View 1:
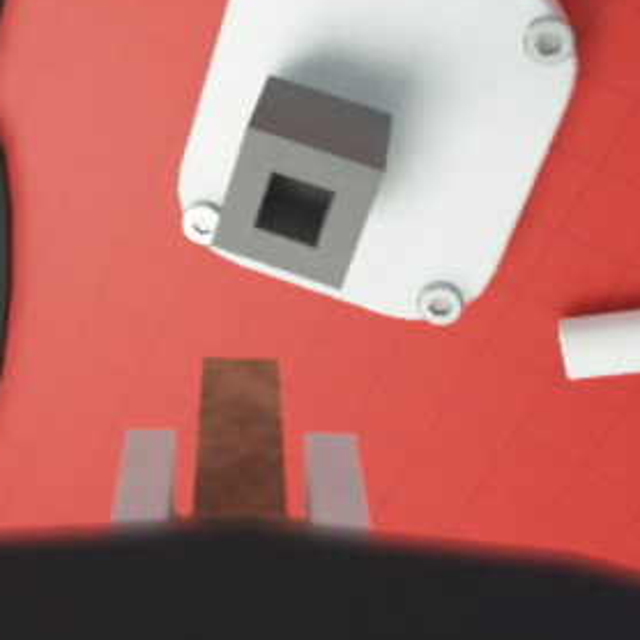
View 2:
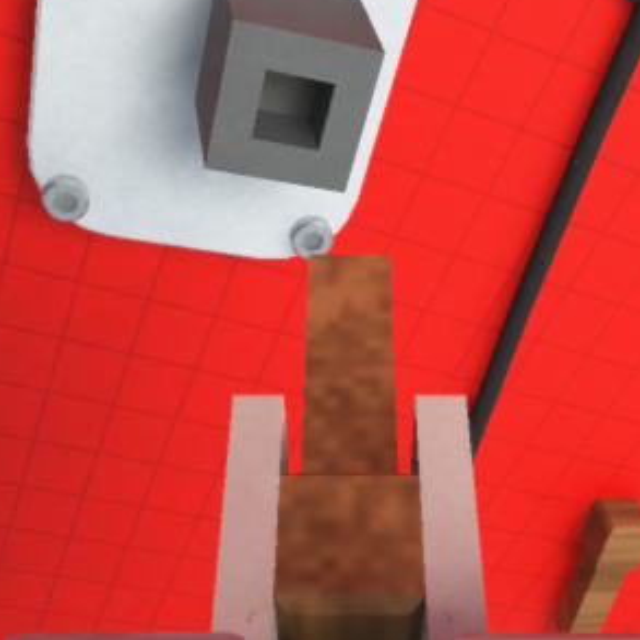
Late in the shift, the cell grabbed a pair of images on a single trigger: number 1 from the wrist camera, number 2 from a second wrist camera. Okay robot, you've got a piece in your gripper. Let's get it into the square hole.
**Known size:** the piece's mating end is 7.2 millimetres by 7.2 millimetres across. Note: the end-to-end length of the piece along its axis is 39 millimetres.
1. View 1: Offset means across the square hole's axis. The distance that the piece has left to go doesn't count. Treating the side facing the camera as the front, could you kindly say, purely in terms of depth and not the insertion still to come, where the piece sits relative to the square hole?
Behind it
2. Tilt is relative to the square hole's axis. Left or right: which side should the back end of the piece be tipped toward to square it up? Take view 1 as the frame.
Left
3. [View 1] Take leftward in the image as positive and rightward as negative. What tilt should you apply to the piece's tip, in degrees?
-8°
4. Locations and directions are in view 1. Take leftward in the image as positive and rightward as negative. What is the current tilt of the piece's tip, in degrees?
8°
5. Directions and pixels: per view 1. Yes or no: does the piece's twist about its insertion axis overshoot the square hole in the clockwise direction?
No
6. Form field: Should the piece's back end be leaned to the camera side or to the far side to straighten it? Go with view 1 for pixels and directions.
The back end should be leaned 8° to the far side.
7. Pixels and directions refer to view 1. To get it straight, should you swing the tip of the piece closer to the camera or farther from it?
closer
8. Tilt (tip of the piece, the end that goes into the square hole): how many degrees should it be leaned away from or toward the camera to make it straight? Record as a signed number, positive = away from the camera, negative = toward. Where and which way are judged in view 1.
-8°
